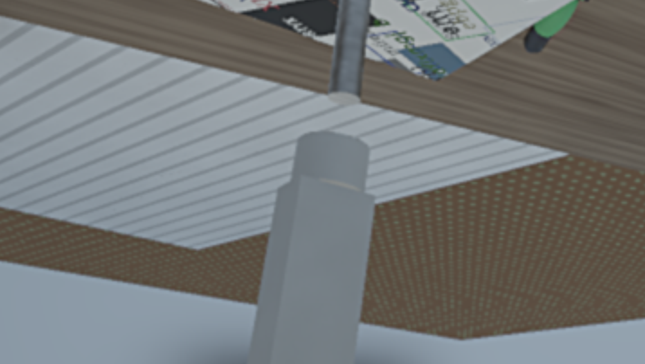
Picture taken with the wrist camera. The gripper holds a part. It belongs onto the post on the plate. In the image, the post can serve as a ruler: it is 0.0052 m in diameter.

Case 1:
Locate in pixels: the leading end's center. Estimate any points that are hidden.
(334, 144)
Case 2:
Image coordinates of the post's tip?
(344, 98)
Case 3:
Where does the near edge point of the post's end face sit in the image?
(344, 92)
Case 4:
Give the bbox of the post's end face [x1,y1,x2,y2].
[327, 92, 360, 105]
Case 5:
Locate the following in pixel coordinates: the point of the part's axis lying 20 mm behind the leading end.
(316, 263)
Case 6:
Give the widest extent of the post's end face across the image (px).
33
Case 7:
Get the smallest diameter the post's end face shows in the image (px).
12
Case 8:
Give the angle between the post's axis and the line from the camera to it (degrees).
67
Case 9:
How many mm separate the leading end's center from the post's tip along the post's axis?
7.8 mm
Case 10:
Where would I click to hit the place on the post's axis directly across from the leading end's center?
(338, 142)
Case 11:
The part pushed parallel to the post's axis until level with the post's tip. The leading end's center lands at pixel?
(339, 100)
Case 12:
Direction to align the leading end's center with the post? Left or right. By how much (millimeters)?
0.7 mm right
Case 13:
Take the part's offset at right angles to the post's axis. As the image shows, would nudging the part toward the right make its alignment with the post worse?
No
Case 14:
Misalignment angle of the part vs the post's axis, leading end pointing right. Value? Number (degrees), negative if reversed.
2
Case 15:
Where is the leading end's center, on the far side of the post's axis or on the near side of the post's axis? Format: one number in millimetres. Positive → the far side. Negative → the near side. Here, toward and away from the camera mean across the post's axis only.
1.1
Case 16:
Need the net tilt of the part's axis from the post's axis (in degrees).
2
